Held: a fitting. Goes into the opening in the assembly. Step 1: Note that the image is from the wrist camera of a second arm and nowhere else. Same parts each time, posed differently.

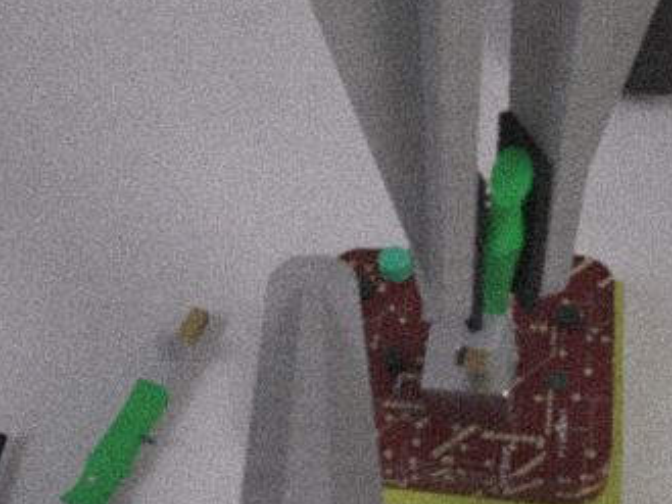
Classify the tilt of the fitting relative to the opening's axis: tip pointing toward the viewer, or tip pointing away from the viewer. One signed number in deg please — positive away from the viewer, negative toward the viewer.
7

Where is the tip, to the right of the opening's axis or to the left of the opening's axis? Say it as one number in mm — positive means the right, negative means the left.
1.4

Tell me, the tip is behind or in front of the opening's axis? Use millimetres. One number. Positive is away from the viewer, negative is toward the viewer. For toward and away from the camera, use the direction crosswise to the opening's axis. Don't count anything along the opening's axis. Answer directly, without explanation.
-3.0
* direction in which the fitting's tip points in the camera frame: [0.06, 0.53, 0.84]

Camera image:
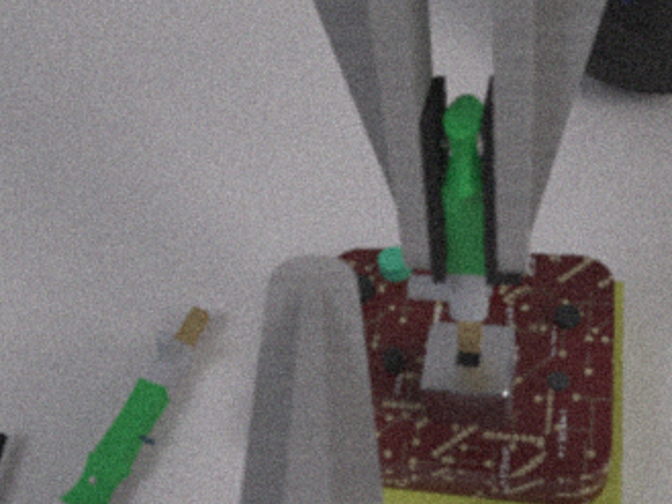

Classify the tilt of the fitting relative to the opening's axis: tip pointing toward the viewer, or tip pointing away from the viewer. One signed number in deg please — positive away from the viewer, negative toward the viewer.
-3

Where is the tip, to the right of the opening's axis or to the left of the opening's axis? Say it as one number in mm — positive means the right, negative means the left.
0.6

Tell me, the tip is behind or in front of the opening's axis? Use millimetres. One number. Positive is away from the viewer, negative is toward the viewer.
1.0
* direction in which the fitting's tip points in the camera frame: [0.14, 0.66, 0.73]

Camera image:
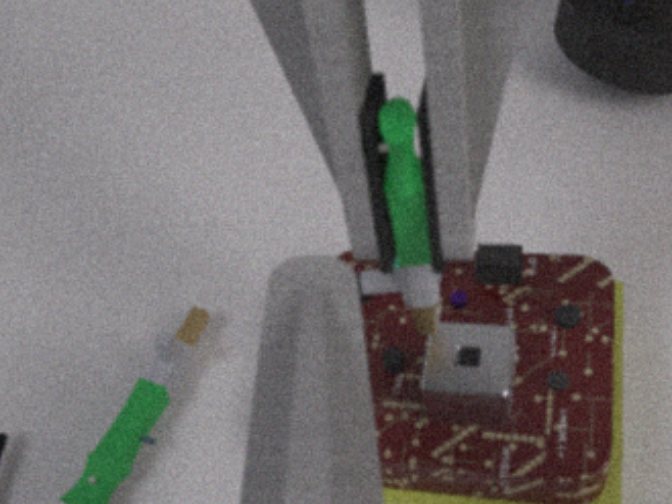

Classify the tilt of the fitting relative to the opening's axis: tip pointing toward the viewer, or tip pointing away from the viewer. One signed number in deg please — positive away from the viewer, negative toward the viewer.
1

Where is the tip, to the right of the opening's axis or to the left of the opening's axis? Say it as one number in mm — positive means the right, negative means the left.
-7.3

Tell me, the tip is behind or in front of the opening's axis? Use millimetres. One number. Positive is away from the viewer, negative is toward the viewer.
7.6
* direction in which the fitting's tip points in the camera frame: [0.17, 0.61, 0.78]

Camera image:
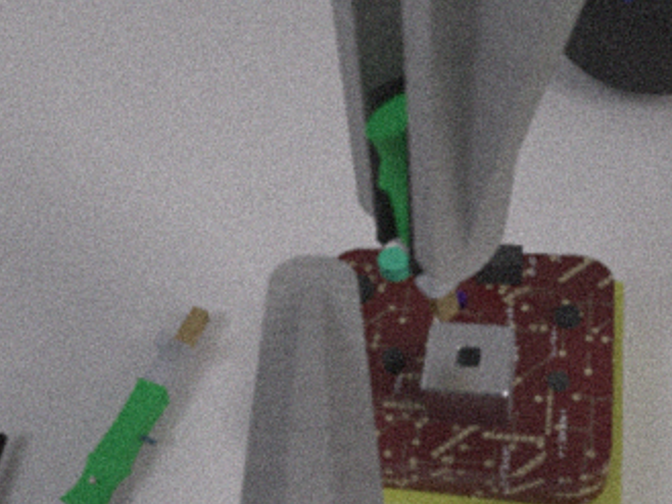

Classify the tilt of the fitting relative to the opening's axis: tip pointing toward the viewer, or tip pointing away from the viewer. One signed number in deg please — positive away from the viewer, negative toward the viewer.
7

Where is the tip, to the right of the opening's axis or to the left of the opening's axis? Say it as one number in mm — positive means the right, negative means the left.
-3.4

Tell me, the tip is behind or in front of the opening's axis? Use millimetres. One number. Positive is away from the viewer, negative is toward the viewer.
3.4
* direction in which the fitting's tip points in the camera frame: [0.23, 0.51, 0.83]

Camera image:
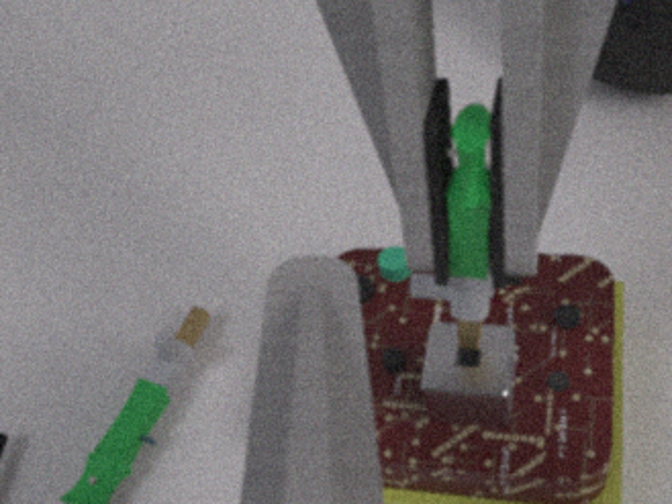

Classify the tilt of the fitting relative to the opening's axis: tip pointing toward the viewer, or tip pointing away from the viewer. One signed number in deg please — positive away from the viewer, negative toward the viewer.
1

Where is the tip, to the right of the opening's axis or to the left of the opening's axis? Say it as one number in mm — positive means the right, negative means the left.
0.6

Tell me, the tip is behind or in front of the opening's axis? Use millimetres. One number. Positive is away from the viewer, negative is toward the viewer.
2.4
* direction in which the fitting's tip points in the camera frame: [0.13, 0.61, 0.78]

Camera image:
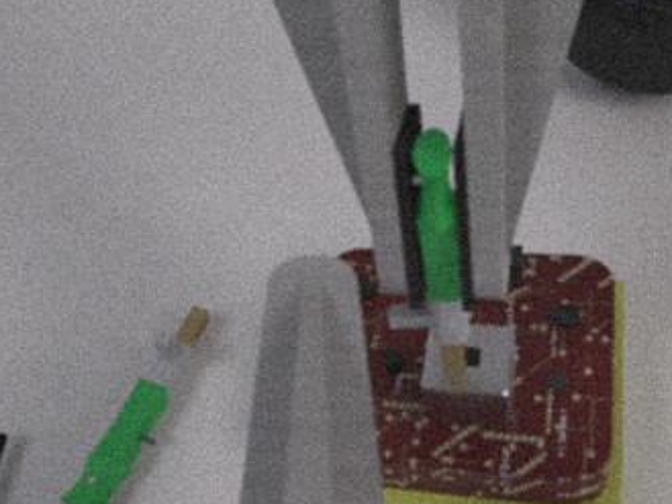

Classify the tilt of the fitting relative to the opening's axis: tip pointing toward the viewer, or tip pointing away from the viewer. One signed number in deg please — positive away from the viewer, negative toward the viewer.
-1

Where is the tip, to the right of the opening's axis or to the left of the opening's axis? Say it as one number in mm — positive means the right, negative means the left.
-2.8

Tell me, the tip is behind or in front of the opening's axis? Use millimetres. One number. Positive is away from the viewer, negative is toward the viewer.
-1.5
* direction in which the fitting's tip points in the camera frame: [0.17, 0.63, 0.75]

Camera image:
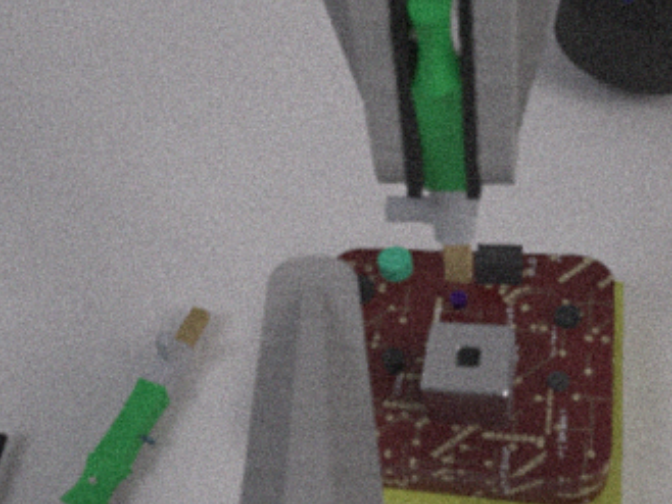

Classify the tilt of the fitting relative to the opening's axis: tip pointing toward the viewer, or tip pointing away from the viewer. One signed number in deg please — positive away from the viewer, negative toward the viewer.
0

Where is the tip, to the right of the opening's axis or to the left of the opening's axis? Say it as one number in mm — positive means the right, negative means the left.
0.0

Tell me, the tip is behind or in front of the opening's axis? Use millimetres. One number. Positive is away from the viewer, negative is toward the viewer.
0.0
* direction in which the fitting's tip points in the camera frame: [0.19, 0.62, 0.76]

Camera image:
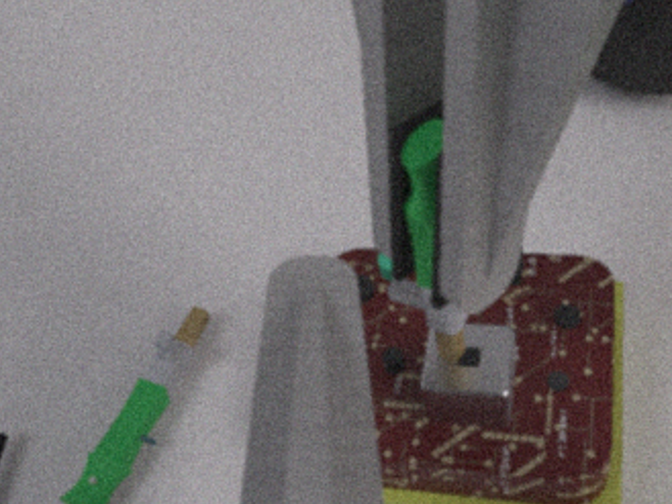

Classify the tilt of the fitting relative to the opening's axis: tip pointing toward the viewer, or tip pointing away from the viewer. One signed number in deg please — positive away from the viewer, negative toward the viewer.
0

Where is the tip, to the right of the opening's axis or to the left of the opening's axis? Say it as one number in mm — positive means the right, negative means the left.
-3.0

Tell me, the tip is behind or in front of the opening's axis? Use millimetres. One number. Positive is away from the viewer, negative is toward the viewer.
1.1
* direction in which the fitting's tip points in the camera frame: [0.19, 0.62, 0.76]
